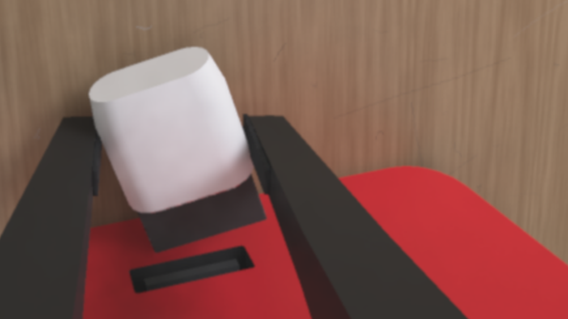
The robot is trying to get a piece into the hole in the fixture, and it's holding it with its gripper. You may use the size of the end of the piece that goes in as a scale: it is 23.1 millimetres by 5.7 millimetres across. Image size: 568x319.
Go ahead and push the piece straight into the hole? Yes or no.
No. Swing the piece's tail end 15° to the right and 5° away from the viewer, pivoting on its leading end. Twist it 11° anticlockwise, as seen from its tail end. Move the piece 3.8 mm to the left and 6.2 mm toward the viewer. Then slide it straight in.

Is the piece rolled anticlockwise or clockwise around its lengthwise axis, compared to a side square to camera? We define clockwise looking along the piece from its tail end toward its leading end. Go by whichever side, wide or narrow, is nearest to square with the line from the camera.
Clockwise

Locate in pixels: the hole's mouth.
(191, 268)

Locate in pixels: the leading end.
(208, 226)

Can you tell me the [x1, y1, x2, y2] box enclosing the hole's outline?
[128, 244, 256, 294]

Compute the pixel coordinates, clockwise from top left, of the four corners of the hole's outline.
(128, 269), (243, 244), (256, 267), (134, 294)

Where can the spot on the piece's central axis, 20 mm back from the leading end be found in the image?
(176, 145)

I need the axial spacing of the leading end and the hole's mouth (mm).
4.2

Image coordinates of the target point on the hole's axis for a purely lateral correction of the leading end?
(190, 249)

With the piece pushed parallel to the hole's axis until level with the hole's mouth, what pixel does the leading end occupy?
(209, 244)
